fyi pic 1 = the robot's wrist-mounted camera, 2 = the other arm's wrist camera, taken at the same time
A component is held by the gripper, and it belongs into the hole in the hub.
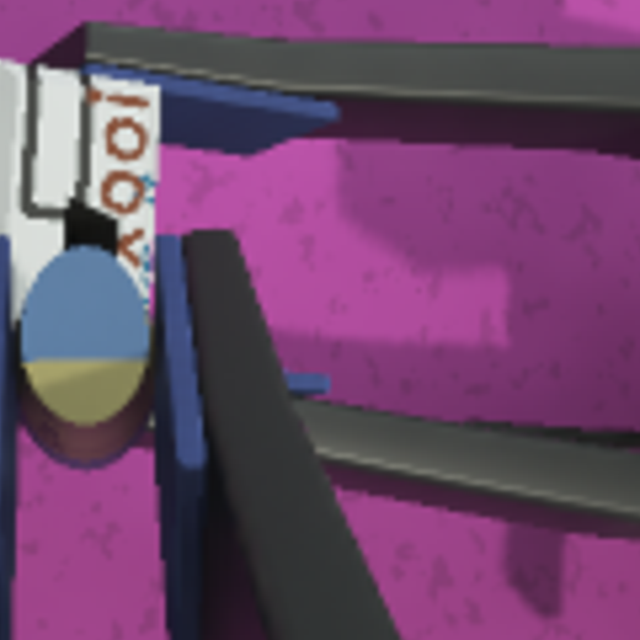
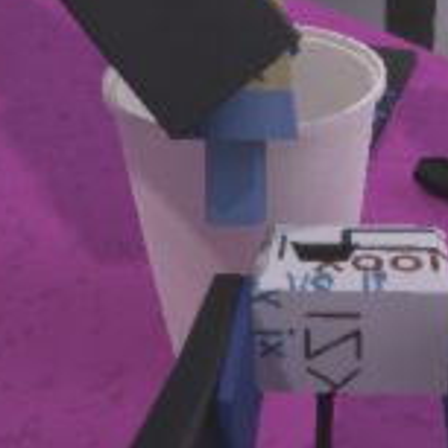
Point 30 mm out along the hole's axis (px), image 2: (323, 65)
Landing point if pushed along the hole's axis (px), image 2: (236, 246)
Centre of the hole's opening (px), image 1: (90, 249)
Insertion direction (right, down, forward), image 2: [-0.02, 0.93, 0.37]
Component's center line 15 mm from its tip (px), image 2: (234, 126)
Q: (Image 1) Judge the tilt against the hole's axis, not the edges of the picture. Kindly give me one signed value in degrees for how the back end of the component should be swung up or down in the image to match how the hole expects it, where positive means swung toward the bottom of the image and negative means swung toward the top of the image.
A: +6.5°
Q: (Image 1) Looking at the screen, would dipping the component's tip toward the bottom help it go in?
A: No
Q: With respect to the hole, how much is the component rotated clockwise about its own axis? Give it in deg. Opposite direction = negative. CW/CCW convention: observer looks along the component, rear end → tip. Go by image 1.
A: -4.5
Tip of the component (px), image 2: (234, 223)
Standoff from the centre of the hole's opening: 4.0 mm
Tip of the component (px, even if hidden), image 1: (85, 376)
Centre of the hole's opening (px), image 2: (324, 252)
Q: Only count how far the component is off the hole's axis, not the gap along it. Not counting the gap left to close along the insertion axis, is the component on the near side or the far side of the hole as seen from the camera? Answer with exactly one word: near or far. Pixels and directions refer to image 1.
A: near
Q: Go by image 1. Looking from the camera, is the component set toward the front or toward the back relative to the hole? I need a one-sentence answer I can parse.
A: It is set toward the front.
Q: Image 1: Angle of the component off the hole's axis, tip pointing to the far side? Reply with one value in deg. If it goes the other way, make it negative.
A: 19.9
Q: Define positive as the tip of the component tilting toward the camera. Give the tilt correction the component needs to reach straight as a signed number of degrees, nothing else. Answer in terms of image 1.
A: 19.9
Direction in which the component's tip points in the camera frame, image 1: [-0.01, 0.30, 0.95]
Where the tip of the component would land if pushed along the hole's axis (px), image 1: (71, 378)
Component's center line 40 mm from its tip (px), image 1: (84, 336)
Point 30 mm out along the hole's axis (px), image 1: (211, 204)
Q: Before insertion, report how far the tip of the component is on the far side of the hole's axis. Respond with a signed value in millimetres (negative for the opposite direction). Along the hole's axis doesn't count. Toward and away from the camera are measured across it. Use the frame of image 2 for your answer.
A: 2.5
